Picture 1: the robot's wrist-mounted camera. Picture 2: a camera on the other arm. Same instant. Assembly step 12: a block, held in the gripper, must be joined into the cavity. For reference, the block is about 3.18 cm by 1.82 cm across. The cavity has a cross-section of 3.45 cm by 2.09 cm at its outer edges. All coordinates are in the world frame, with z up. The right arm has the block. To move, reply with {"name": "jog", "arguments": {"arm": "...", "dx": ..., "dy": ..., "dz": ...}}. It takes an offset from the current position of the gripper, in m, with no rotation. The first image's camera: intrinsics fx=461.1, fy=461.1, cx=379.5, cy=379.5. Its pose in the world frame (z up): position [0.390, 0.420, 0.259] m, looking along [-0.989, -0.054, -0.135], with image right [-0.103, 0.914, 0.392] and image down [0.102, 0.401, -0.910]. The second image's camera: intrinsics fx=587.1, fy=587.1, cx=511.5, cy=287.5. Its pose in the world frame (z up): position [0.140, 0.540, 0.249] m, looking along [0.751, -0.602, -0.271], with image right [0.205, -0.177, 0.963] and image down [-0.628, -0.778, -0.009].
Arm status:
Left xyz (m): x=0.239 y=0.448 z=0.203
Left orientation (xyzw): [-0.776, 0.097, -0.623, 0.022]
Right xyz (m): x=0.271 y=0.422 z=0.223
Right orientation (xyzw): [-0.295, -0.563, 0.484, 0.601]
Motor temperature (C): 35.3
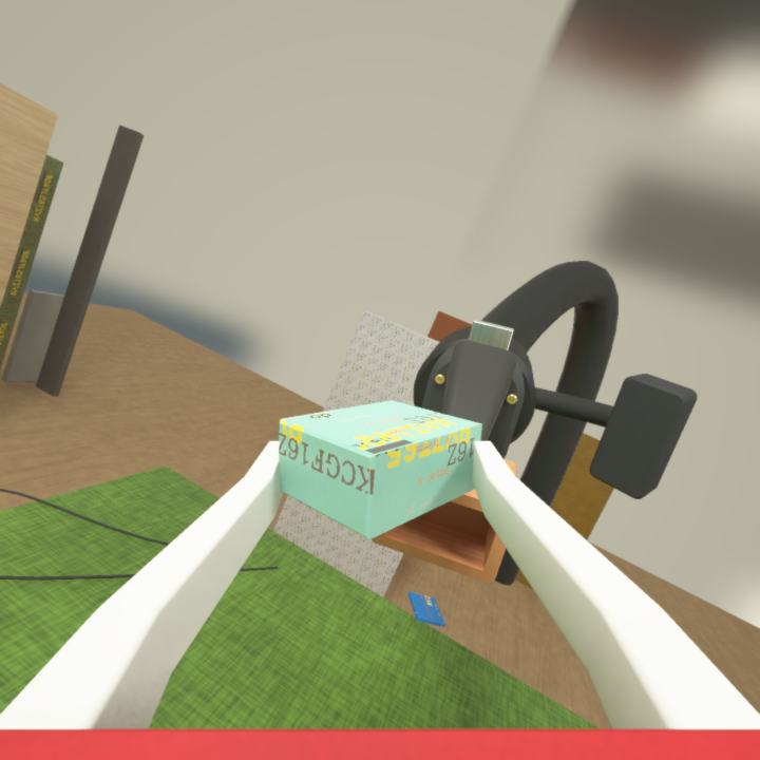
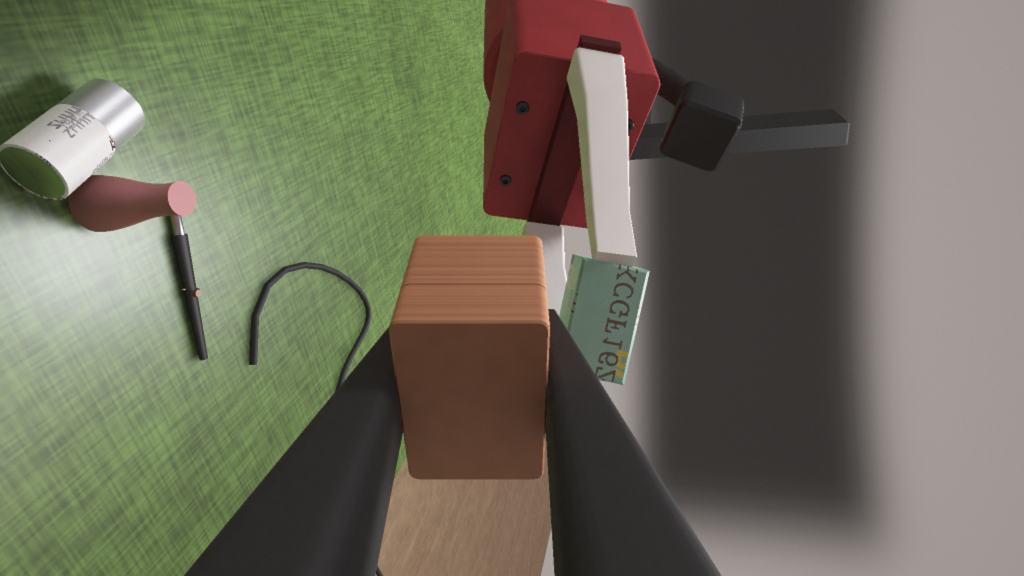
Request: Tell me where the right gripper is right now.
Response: x=0.271 y=0.422 z=0.223
